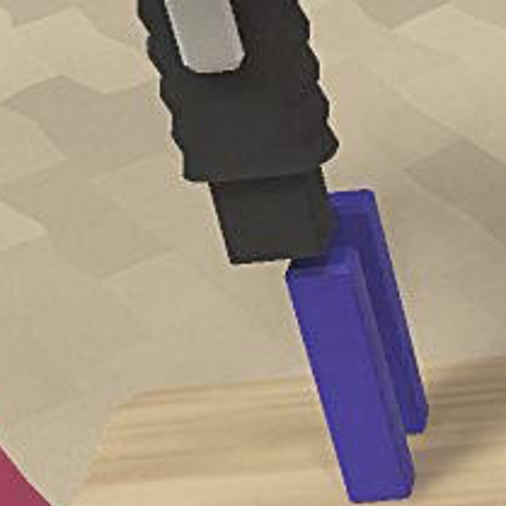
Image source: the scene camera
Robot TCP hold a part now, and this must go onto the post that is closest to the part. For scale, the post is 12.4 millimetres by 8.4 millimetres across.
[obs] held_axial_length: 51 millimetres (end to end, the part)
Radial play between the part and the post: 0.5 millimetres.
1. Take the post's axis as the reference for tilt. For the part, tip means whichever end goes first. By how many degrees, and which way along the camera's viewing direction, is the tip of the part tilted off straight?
5.0° toward the camera
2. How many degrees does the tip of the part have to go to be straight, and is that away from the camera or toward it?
5.0°, away from the camera
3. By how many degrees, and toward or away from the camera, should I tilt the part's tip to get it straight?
5.0 degrees, away from the camera.
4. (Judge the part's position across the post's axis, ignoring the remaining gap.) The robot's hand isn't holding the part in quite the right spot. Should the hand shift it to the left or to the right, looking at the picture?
It should shift it to the right.
